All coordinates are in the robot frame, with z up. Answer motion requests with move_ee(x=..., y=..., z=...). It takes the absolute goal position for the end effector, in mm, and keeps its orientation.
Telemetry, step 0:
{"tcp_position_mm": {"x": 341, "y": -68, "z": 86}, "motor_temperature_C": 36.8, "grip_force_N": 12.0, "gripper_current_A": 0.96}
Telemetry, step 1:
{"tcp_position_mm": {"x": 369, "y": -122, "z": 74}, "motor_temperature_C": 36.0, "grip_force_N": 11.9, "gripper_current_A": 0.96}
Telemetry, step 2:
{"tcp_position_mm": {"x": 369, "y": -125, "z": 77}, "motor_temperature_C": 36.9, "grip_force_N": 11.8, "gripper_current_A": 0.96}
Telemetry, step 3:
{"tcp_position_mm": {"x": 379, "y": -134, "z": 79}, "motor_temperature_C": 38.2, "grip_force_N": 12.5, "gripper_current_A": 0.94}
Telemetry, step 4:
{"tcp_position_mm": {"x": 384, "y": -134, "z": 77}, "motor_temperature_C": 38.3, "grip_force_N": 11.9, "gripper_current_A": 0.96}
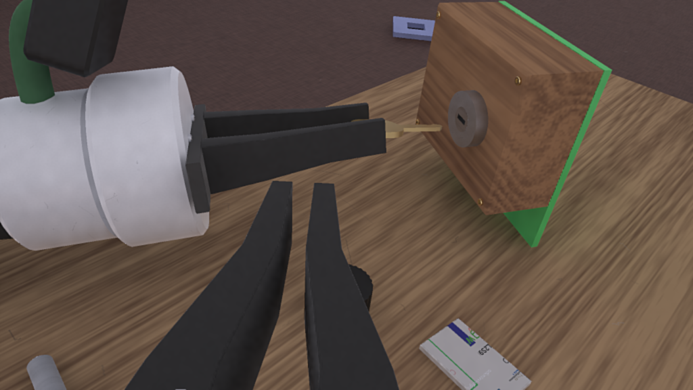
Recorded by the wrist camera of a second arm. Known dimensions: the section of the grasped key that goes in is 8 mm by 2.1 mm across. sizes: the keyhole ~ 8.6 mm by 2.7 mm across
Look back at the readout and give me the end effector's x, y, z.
{"x": 384, "y": -134, "z": 77}

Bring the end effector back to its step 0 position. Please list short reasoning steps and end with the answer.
Now at {"x": 384, "y": -134, "z": 77}
Move by {"x": -43, "y": 66, "z": 9}
x: 384 - 43 = 341
y: -134 + 66 = -68
z: 77 + 9 = 86
So: move_ee(x=341, y=-68, z=86)
